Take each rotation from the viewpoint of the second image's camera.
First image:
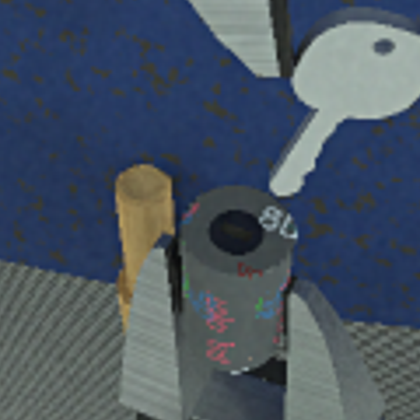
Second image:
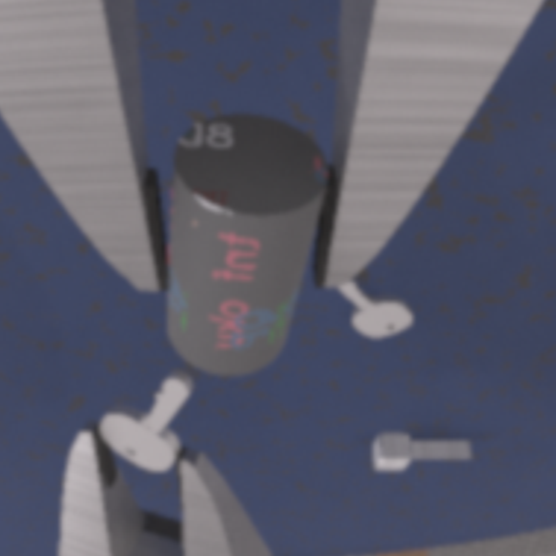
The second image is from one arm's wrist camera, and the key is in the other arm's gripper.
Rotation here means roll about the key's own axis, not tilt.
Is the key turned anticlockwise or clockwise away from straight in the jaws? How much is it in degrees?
5 deg clockwise
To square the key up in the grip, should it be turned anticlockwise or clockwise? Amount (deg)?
5 deg anticlockwise
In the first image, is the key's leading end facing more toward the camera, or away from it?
Away
